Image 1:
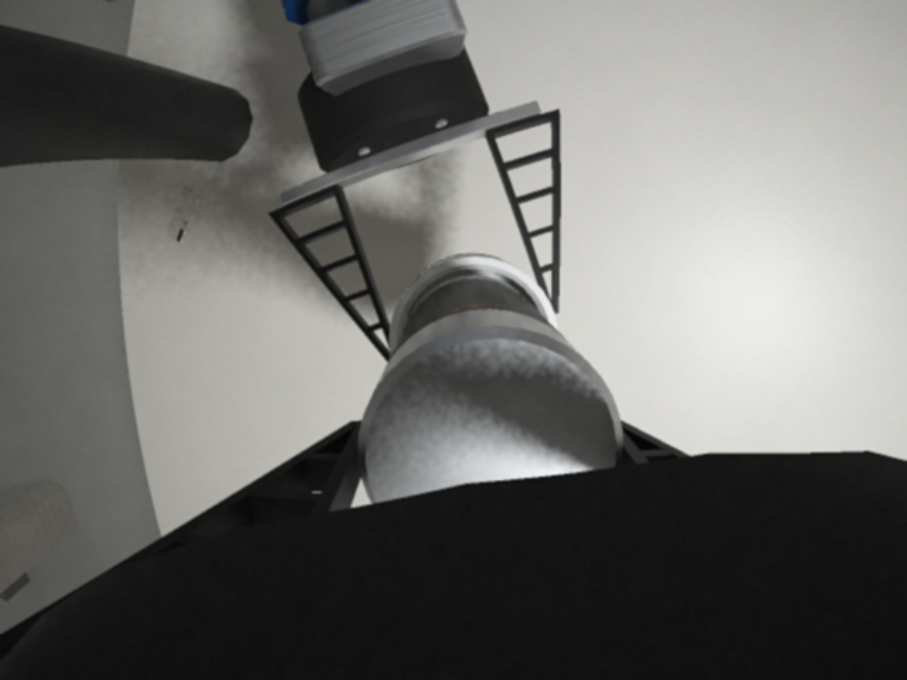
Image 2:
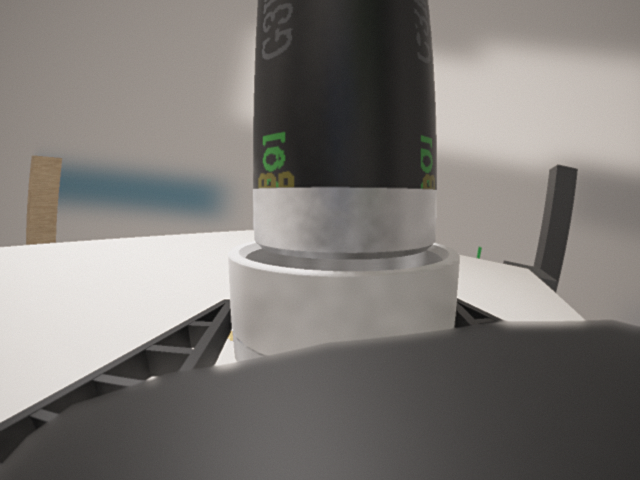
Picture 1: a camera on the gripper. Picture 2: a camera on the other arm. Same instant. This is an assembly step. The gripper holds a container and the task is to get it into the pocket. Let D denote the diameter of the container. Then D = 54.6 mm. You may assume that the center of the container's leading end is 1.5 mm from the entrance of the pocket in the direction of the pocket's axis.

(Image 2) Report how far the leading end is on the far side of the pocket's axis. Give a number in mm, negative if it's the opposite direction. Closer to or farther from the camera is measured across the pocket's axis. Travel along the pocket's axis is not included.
-1
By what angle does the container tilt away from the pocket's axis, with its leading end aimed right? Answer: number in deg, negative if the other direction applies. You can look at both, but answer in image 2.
0
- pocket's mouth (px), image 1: [474, 342]
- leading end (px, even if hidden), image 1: [473, 341]
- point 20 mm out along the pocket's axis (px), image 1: [476, 353]
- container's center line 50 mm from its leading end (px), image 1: [479, 375]
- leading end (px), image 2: [344, 244]
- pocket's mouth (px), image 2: [343, 248]
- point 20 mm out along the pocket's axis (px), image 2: [344, 183]
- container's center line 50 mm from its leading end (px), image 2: [344, 81]
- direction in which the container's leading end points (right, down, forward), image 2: [0.00, 0.99, 0.13]
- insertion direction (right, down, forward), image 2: [0.00, 0.99, 0.13]
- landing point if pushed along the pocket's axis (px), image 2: [344, 248]
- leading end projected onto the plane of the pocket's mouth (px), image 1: [473, 340]
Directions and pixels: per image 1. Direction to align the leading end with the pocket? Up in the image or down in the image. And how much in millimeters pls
down, 1 mm
